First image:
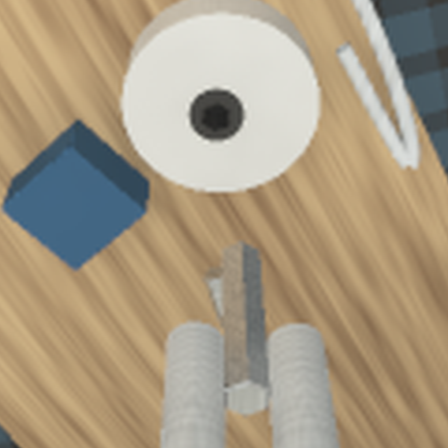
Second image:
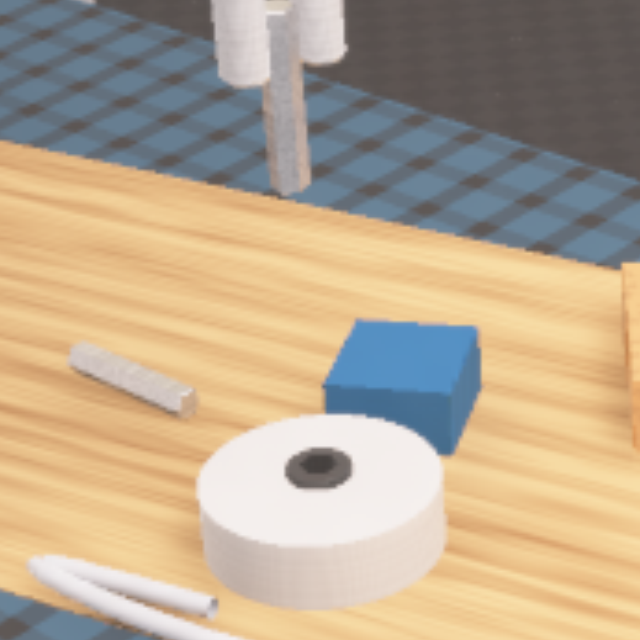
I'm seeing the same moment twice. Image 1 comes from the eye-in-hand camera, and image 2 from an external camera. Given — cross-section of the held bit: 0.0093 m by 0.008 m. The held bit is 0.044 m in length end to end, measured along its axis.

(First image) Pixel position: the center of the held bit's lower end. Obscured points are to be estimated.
(240, 256)
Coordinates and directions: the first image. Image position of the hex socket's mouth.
(216, 117)
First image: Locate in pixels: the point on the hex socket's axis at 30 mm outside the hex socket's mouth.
(217, 168)
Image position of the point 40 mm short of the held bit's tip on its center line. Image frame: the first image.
(246, 384)
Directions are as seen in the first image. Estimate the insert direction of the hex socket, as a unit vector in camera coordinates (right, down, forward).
[-0.01, -0.34, 0.94]
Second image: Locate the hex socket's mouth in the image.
(318, 464)
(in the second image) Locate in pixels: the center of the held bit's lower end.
(290, 186)
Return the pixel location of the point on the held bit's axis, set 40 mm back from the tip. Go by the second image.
(276, 23)
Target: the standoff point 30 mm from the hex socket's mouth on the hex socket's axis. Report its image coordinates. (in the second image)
(309, 357)
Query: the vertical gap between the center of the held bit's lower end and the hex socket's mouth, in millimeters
79.9 mm
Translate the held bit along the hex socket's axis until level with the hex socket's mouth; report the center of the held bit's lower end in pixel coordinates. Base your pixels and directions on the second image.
(316, 482)
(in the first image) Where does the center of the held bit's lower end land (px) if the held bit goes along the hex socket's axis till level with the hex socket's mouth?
(232, 96)
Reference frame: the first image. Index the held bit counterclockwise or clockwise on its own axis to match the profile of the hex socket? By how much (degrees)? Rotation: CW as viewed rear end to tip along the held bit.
Can't tell exactly from this view: somewhere between 19 degrees clockwise and 13 degrees counterclockwise. A closer look or another angle would help.
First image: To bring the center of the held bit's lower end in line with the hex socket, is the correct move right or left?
Left
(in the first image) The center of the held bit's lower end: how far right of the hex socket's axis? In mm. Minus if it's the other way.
4.9
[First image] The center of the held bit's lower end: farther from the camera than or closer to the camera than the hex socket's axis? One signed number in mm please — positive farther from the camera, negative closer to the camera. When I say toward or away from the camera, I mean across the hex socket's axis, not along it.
-6.8
